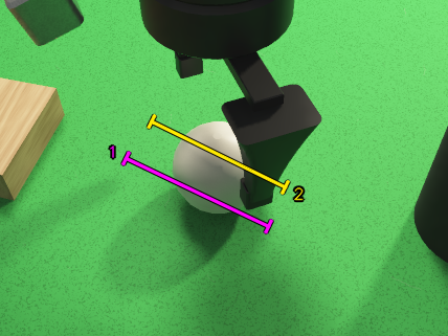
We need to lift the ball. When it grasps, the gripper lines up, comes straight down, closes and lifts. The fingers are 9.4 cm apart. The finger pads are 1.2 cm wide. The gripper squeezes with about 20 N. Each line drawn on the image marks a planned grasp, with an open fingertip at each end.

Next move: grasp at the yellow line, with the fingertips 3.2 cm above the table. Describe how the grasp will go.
It's held firmly, and lifts cleanly.
